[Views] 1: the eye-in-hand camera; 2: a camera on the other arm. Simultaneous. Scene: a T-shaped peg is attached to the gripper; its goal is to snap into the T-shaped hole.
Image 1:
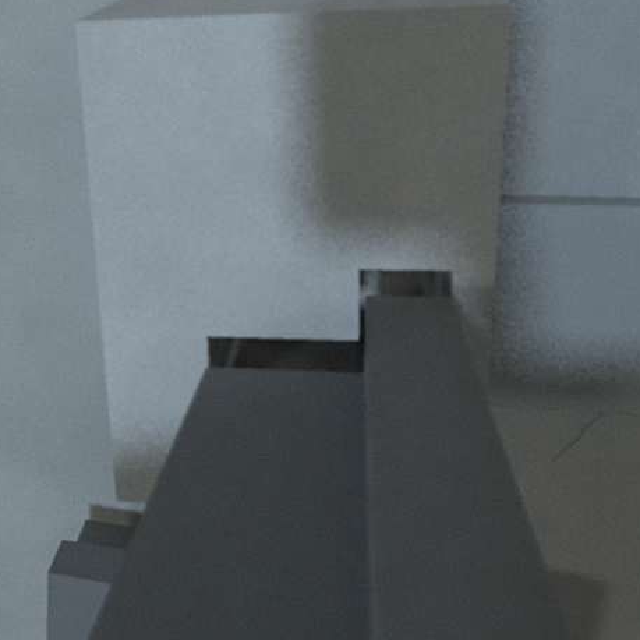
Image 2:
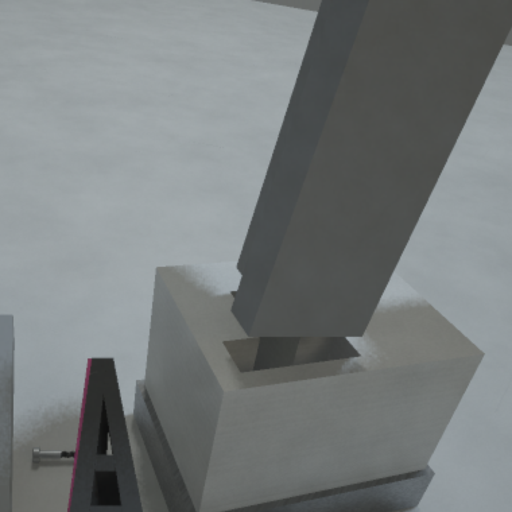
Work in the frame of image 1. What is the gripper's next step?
Tilt the T-shaped peg's back end 7.6° away from the camera, pivoting on its leading end. Move the T-shaped peg 0.6 mm toward the camera. Then slide it straight in.
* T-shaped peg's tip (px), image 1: [324, 408]
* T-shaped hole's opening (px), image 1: [325, 377]
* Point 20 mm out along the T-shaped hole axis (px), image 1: [323, 442]
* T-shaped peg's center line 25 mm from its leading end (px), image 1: [318, 481]
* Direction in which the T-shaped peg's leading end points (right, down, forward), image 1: [0.21, -0.20, 0.96]
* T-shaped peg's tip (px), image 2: [278, 299]
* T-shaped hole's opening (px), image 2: [274, 324]
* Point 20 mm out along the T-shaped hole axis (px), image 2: [287, 268]
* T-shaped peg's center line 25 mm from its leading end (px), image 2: [306, 224]
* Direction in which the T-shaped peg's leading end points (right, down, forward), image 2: [-0.23, 0.81, 0.54]
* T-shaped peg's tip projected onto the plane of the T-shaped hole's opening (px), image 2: [272, 324]
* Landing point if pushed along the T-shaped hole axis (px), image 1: [325, 381]
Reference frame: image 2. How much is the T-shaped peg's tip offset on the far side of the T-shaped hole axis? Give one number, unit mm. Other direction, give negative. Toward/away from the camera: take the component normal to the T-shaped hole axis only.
-0.3
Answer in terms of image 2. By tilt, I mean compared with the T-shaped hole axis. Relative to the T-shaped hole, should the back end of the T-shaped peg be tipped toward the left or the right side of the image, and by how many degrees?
Toward the left side, 5.9 degrees
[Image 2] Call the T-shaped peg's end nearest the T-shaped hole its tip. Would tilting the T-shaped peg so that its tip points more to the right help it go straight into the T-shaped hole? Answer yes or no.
yes
